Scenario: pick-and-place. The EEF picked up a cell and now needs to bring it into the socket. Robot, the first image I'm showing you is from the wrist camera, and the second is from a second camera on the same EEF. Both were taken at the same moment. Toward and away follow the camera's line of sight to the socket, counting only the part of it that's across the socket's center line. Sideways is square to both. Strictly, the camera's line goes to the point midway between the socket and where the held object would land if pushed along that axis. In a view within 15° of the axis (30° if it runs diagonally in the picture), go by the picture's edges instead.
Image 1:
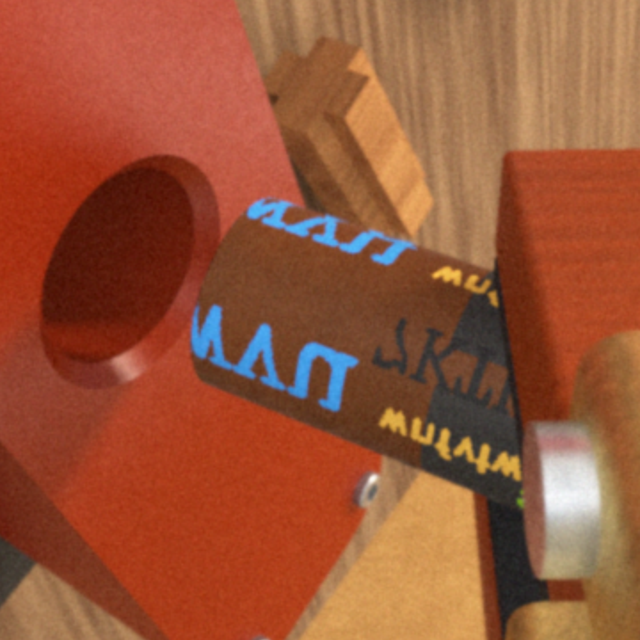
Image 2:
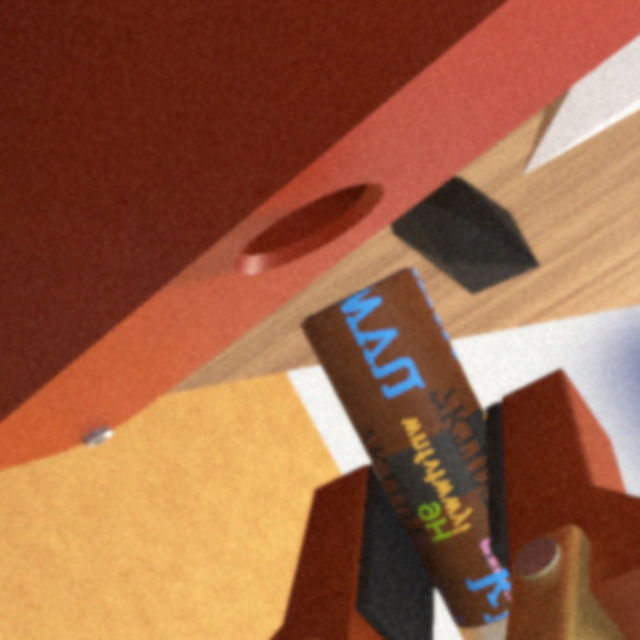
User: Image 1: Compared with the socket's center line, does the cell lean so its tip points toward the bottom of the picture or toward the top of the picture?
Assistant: Down
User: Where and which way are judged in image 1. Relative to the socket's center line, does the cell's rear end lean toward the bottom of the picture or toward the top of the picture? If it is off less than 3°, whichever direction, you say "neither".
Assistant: Up
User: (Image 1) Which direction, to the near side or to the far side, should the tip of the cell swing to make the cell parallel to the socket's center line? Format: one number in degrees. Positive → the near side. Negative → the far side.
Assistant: -10
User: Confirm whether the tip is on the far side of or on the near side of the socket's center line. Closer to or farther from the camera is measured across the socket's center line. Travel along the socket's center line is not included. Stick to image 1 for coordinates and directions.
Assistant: Far side
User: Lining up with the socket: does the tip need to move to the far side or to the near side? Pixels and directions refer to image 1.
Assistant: Near side
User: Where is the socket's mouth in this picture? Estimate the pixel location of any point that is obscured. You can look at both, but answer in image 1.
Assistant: [137, 273]
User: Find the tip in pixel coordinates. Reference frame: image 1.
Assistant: [239, 289]
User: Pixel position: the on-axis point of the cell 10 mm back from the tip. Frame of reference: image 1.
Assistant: [363, 334]
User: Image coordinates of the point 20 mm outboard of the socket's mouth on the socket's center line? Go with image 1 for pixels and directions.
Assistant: [353, 377]
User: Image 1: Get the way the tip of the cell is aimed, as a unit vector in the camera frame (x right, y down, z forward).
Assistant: [-0.90, -0.29, 0.33]
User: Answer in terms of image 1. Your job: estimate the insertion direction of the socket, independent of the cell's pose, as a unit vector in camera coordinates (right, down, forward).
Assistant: [-0.81, -0.30, 0.50]
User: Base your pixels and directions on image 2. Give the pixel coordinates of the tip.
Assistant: [354, 293]
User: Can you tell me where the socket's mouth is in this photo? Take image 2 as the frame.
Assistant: [309, 229]
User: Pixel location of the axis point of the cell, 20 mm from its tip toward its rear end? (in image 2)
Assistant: [435, 451]
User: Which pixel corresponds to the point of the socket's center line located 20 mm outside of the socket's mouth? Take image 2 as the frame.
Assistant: [397, 389]
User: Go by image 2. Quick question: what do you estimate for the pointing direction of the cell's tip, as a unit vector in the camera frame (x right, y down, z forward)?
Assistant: [-0.44, -0.88, -0.19]
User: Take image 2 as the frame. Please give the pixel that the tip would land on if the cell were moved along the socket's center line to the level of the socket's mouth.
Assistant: [320, 230]
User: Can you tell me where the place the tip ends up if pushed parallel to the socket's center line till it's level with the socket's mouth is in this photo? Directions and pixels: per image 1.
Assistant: [160, 252]
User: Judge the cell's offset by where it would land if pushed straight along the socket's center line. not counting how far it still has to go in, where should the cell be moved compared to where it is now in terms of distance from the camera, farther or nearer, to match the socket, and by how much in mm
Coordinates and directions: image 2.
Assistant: nearer, 2.3 mm
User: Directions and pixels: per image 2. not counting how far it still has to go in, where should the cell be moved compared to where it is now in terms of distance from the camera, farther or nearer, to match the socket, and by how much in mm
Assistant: nearer, 2.3 mm
